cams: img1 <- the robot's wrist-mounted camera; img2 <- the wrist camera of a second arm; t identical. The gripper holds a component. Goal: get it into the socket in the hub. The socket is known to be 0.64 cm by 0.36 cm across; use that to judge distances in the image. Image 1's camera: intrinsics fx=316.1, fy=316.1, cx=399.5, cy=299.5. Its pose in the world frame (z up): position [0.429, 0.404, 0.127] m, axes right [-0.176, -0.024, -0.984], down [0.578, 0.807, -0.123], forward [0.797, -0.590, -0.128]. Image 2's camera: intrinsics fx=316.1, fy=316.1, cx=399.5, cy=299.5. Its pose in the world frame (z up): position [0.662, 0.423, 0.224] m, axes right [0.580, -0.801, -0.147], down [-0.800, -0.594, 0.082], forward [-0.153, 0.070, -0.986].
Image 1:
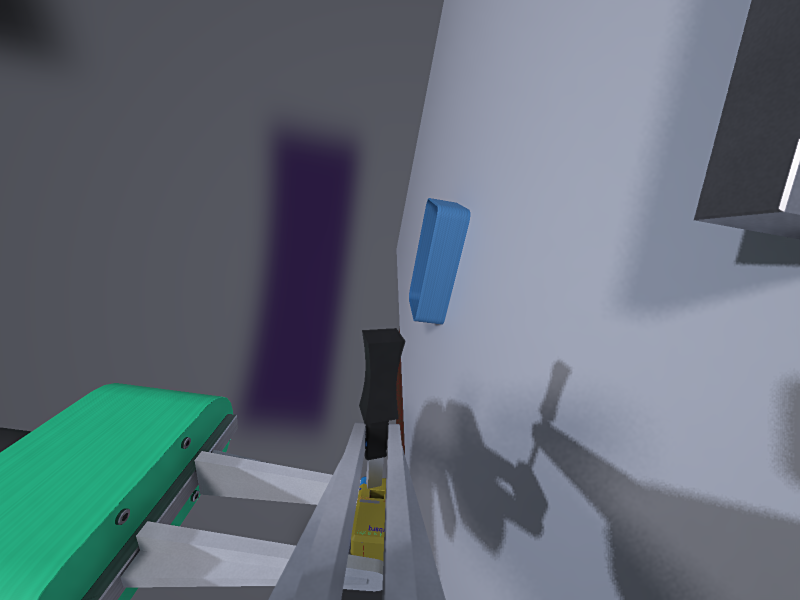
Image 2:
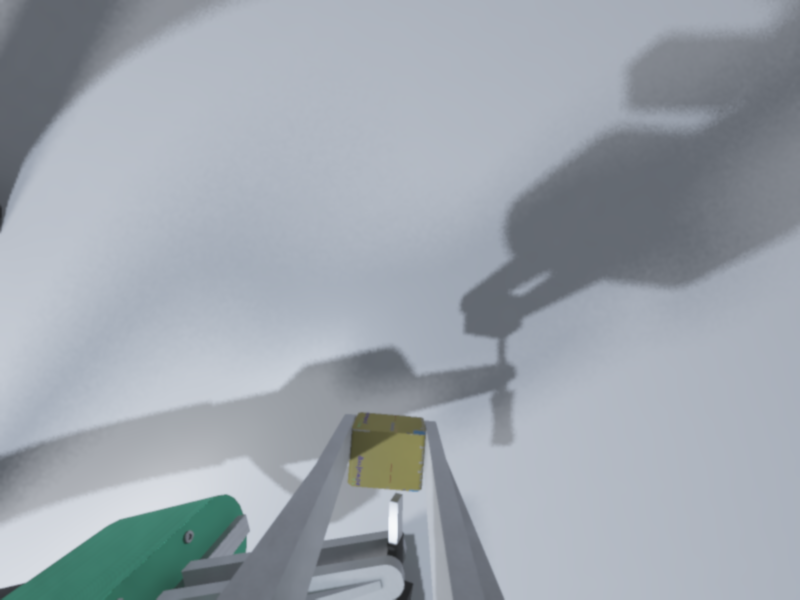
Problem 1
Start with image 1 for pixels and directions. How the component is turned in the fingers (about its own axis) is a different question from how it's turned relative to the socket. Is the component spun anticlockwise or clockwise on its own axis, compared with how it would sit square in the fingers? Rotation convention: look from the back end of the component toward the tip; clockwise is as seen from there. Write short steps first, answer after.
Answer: Across its tip, its midline runs from (366, 485) to (380, 482)
Square in the fingers, that would run from (366, 483) to (380, 484)
So it's rolled about 17° anticlockwise
Final answer: Anticlockwise
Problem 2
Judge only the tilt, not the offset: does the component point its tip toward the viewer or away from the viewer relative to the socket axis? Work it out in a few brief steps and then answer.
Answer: If it were straight, the component would be seen about 38° from end-on
It's seen about 41° from end-on
Its back end leans 41 - 38 = 3° away from the viewer, so its tip points toward the viewer
Final answer: Toward
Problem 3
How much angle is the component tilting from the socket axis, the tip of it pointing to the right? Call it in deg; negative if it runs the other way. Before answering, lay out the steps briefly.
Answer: Tip at (373, 484)
50 mm back along its center line: (380, 381)
If it were straight, that would be at (377, 386)
The difference has a component of 2.2 px to the right
At about 2.72 px/mm, that's 2.2 / 2.72 = 0.8 mm
Its back end leans asin(0.8 / 50) = 1° that way, so its tip points to the left
Final answer: -1
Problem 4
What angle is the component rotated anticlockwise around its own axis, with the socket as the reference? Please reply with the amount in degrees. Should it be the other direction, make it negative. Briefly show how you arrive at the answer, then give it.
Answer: Across its tip, its midline runs from (366, 485) to (380, 482)
Matched to the socket, that would run from (366, 483) to (380, 484)
So it's rolled about 20° anticlockwise
Final answer: 20
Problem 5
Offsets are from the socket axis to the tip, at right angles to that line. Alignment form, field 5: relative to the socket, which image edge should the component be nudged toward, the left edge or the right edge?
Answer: Right edge
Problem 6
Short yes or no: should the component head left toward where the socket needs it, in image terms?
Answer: No
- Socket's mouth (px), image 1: (376, 493)
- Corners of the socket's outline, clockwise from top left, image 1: (370, 489), (384, 490), (383, 498), (368, 497)
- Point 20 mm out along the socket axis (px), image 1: (378, 459)
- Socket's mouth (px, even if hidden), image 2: (397, 480)
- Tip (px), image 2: (396, 497)
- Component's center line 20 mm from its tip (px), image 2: (395, 549)
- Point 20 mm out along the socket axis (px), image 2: (393, 532)
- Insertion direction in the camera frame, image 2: [0.08, -1.00, 0.01]
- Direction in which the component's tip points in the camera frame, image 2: [0.02, -1.00, 0.00]
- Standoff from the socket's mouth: 5.7 mm
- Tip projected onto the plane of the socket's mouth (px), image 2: (397, 482)
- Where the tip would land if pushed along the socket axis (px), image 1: (373, 493)
